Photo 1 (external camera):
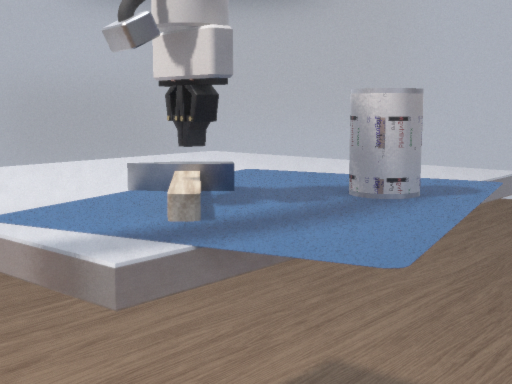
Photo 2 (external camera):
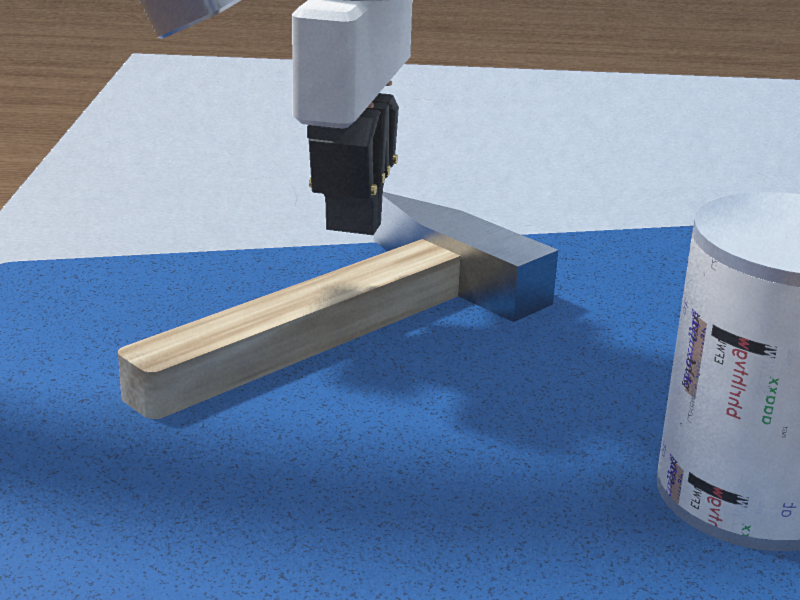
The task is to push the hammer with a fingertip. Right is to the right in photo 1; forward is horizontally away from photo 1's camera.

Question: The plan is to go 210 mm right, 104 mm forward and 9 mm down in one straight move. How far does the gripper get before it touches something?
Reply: About 145 mm
